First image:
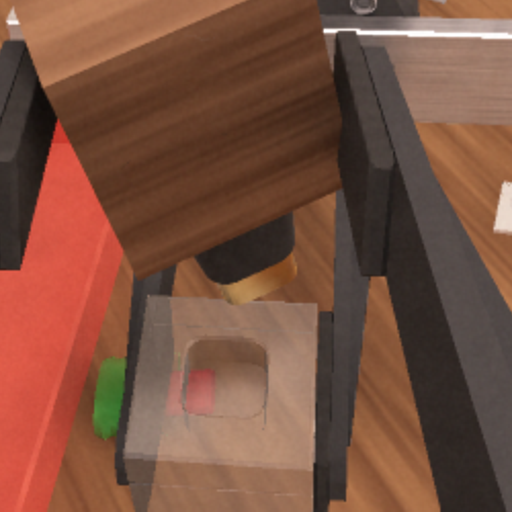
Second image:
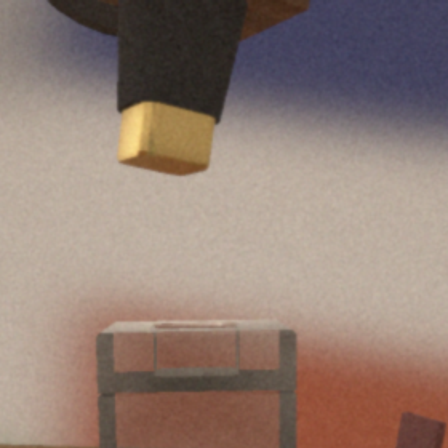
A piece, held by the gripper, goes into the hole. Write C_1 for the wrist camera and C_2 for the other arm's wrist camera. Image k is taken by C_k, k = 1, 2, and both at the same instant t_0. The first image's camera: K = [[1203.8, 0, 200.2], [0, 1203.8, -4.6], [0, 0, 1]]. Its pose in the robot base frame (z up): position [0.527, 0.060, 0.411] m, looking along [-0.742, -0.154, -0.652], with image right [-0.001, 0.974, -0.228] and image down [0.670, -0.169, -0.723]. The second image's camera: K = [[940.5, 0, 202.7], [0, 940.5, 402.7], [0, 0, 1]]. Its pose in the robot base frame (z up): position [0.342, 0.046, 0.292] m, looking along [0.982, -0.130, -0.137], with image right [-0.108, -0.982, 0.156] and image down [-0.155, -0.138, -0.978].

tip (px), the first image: [251, 264]
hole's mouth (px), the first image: [224, 375]
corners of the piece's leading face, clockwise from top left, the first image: [204, 250], [270, 220], [300, 278], [230, 310]
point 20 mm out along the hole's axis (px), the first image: [216, 278]
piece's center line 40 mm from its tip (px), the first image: [166, 24]
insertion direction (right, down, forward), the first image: [0.06, 0.73, 0.68]
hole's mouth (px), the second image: [195, 325]
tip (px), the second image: [162, 166]
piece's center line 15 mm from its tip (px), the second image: [179, 27]
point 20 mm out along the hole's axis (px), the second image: [193, 148]
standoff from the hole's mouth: 17.8 mm
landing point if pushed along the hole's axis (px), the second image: [165, 327]
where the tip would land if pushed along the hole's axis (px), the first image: [255, 350]

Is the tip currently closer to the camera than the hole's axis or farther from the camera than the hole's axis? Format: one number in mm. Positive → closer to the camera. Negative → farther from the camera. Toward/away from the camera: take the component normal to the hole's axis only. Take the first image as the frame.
-3.1

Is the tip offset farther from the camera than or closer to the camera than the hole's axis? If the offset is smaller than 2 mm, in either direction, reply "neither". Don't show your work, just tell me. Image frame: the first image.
farther

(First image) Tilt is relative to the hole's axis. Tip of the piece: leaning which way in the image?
Right

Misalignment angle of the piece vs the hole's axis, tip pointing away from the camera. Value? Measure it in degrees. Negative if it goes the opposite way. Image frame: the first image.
3

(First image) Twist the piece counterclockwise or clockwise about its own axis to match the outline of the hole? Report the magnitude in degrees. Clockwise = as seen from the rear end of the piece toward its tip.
clockwise, 26 degrees

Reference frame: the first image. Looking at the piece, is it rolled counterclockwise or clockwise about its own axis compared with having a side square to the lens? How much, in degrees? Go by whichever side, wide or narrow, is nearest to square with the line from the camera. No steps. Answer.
counterclockwise, 5 degrees

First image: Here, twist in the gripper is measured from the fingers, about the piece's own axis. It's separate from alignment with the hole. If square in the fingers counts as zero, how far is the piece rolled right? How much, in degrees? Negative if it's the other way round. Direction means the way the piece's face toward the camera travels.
21

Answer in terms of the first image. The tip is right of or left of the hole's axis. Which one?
right

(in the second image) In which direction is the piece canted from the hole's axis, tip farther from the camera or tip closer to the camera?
closer

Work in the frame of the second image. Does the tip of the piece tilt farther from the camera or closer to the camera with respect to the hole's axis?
closer
